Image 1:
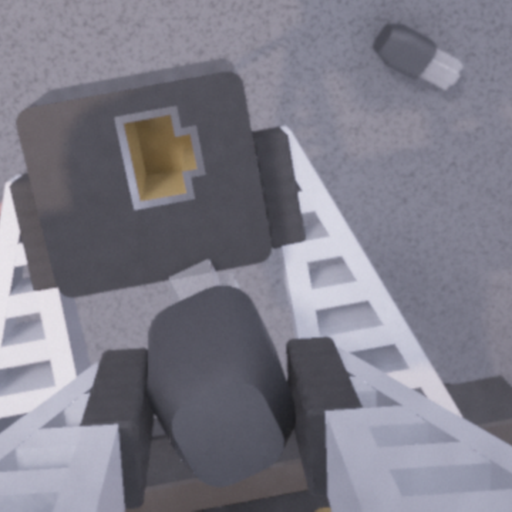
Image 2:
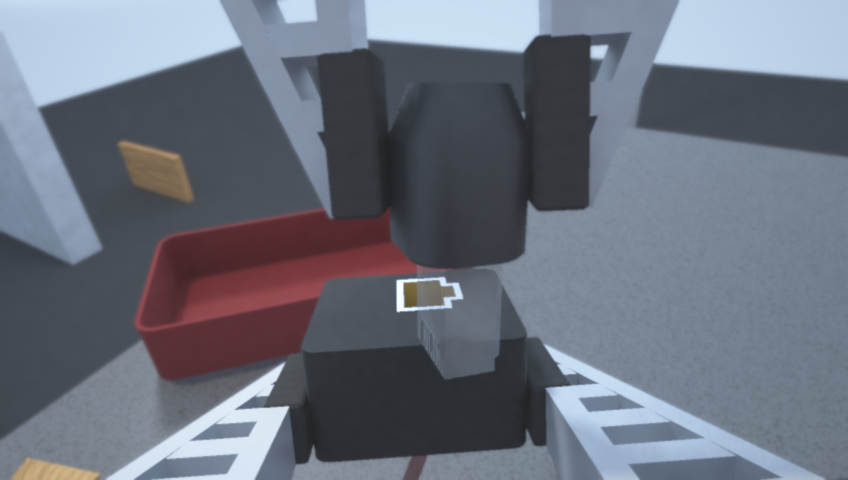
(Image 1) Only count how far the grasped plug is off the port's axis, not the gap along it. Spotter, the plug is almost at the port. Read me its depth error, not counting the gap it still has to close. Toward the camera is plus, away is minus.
-22 mm

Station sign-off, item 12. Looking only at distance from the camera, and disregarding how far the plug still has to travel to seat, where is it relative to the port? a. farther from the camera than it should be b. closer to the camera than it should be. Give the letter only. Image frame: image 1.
a

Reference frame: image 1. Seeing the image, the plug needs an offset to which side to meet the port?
The left

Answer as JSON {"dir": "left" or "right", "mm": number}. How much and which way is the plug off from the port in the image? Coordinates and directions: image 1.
{"dir": "right", "mm": 8}

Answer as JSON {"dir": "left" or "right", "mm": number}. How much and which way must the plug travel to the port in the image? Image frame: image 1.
{"dir": "left", "mm": 8}

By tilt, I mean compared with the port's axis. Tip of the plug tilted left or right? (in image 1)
Left

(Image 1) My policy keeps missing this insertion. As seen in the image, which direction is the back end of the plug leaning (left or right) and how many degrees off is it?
Right, 3 degrees

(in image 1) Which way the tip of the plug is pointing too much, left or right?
It points too much to the left.

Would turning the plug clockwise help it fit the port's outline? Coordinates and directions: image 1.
Yes.

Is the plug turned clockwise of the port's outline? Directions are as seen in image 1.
No.
